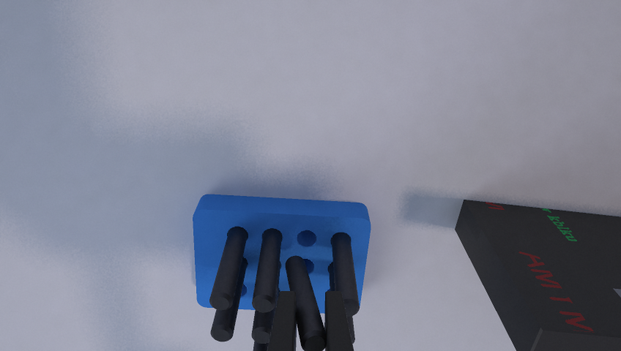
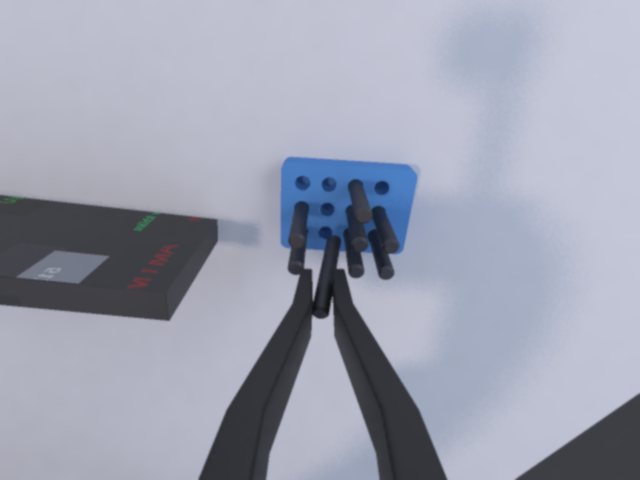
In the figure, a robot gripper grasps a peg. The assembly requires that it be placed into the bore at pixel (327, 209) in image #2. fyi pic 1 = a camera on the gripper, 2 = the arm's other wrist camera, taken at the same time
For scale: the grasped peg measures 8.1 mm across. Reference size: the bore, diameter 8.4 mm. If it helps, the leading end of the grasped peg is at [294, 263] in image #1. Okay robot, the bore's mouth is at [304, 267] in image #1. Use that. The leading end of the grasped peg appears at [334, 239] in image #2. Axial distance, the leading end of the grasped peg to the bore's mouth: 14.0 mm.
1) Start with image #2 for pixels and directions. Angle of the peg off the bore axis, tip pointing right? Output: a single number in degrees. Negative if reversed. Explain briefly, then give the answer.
Tip at [334, 239]
50 mm back along its center line: [321, 307]
If it were straight, that would be at [337, 292]
The difference has a component of 17.4 px left
At about 2.31 px/mm, that's 17.4 / 2.31 = 7.5 mm
Its tail end leans asin(7.5 / 50) = 9° that way, so its tip points right
Answer: 9
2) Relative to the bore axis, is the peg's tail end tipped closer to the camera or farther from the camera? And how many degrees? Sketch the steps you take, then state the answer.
Tip at [334, 239]
50 mm back along its center line: [321, 307]
If it were straight, that would be at [337, 292]
The difference has a component of 16.1 px farther from the camera
At about 1.88 px/mm, that's 16.1 / 1.88 = 8.6 mm
Its tail end leans asin(8.6 / 50) = 10° that way, so its tip points closer to the camera
Answer: 10° farther
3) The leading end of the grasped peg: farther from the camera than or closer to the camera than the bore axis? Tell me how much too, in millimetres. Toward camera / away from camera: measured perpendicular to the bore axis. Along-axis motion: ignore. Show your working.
Image #2: tip at [334, 239], bore at [327, 209]
Image #1: tip at [294, 263], bore at [304, 267]
Let g be the gap along the axis, d the offset away from image #2's camera, and s the offset to the right in image #2
s ≈ 3.1 mm
In image #2 it looks 16.6 mm out along the axis: 0.37 g + 0.93 d - 0.02 s = 16.6
In image #1 it looks -1.3 mm out along the axis: 0.6 g - 0.8 d + 0.06 s = -1.3
Solving: g = 14.0 mm, d = 12.4 mm
Answer: 12.4 mm farther
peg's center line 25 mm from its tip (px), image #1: [302, 294]
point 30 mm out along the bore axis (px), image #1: [303, 314]
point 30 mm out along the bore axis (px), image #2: [327, 232]
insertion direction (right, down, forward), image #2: [0.00, -0.46, 0.89]
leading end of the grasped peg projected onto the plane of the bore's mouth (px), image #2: [333, 228]
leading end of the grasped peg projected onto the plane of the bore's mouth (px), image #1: [295, 244]
